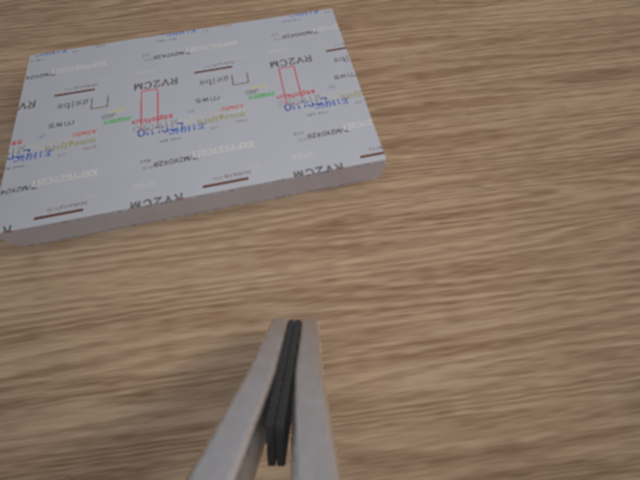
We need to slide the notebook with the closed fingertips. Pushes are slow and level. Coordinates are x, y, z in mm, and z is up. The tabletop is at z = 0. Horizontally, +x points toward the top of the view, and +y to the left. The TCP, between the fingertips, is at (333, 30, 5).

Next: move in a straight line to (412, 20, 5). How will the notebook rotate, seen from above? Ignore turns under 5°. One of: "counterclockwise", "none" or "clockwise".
counterclockwise
